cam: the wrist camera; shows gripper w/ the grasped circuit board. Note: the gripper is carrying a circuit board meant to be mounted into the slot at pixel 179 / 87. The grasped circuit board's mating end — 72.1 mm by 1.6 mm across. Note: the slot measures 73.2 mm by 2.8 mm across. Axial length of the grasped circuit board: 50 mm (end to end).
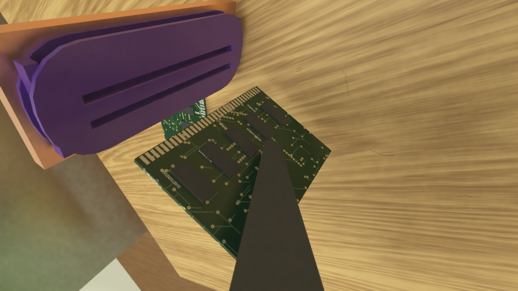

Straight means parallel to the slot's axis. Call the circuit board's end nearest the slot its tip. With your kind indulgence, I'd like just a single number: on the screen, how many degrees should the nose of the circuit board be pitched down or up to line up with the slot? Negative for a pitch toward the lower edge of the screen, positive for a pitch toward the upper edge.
-15°
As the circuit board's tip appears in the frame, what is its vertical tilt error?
Tip tilted up
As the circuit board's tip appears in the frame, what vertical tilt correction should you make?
Tip tilted down
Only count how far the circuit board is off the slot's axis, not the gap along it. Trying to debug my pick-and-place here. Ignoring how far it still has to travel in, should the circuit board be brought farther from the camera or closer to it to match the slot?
Closer
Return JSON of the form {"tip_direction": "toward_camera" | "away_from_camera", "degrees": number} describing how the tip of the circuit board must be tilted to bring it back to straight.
{"tip_direction": "away_from_camera", "degrees": 12}
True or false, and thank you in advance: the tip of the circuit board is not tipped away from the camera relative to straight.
True
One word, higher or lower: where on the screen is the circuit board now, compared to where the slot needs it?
lower
